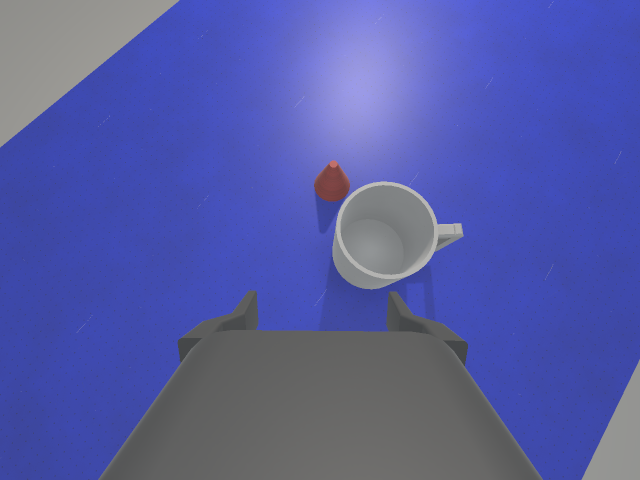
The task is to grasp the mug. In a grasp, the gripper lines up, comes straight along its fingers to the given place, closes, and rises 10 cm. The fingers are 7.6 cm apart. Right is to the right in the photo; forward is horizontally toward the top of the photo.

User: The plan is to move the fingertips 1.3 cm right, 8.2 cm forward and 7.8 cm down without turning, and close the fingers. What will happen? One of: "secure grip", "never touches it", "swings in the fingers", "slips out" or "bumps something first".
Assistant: secure grip

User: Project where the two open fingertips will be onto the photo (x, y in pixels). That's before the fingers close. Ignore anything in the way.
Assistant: (295, 218) and (377, 218)

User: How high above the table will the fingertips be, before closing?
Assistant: 7.6 cm

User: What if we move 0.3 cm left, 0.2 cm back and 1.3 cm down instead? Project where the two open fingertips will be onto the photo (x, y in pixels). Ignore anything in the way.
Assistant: (256, 312) and (377, 313)

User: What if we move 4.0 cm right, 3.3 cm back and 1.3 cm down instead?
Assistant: (325, 364) and (453, 365)

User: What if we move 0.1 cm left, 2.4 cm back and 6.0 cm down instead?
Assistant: (271, 341) and (370, 342)

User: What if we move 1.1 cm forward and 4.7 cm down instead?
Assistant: (272, 294) and (372, 295)
